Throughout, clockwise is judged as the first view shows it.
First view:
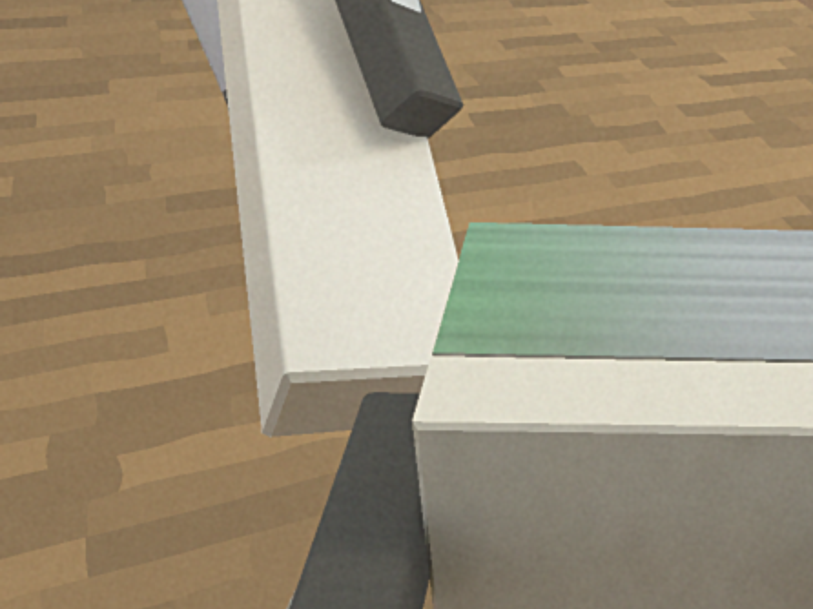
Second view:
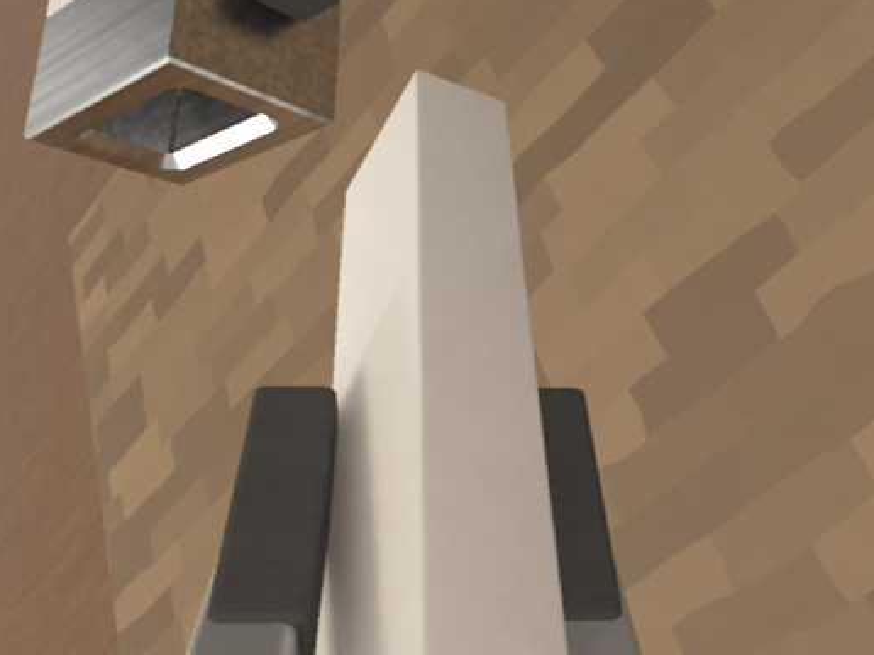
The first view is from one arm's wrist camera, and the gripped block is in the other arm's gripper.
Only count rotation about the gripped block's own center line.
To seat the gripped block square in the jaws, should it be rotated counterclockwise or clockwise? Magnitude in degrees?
clockwise, 24°
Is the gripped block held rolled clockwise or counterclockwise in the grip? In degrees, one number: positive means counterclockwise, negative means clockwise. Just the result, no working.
24
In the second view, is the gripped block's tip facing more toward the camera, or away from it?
away
